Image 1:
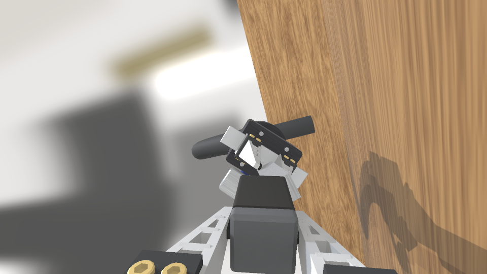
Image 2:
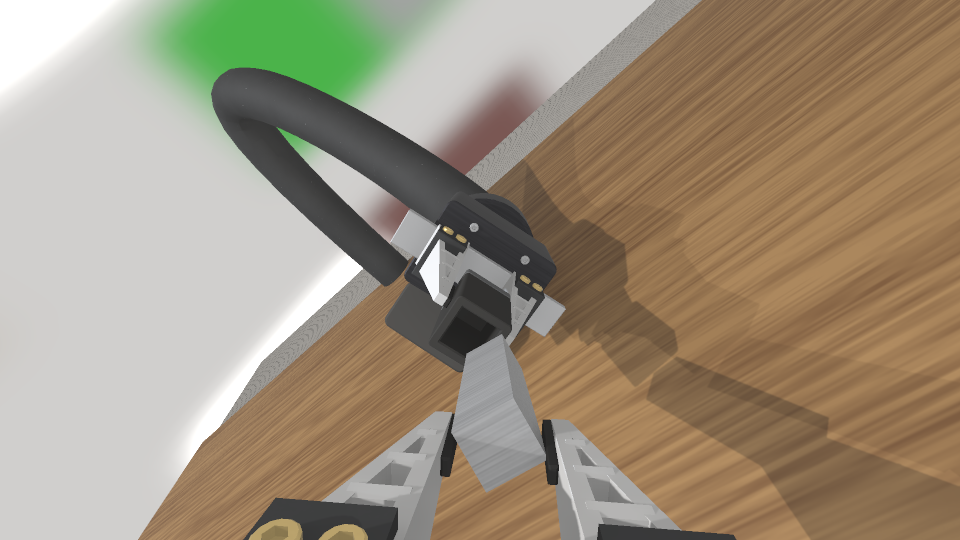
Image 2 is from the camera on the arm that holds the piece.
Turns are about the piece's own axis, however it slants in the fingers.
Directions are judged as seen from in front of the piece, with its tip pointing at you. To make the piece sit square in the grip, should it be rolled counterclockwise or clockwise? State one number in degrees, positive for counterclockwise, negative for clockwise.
+32
